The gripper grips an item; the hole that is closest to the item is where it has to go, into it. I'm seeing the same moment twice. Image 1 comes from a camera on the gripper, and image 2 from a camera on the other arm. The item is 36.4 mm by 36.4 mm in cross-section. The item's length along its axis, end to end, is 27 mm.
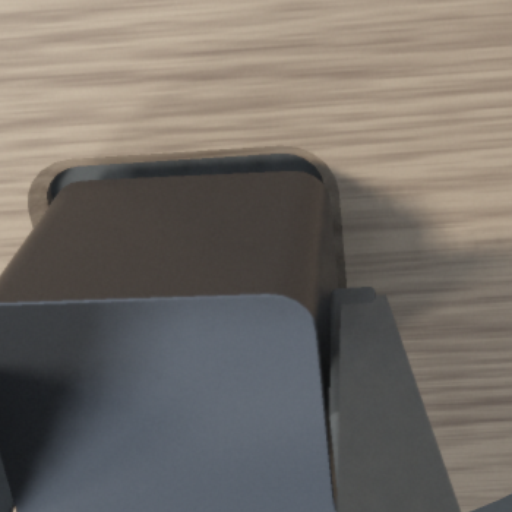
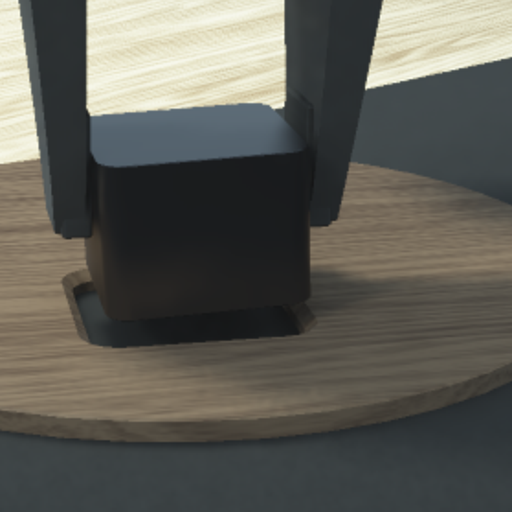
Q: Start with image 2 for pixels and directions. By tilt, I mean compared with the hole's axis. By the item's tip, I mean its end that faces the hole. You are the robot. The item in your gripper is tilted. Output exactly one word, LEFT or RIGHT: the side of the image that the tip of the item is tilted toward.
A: RIGHT

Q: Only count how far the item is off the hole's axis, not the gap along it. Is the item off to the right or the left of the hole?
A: It's off to the right.

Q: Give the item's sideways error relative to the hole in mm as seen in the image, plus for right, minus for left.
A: +2 mm

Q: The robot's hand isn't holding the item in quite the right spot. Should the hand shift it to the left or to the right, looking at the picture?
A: It should shift it to the left.

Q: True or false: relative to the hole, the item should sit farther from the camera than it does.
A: False

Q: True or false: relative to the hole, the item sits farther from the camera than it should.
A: True
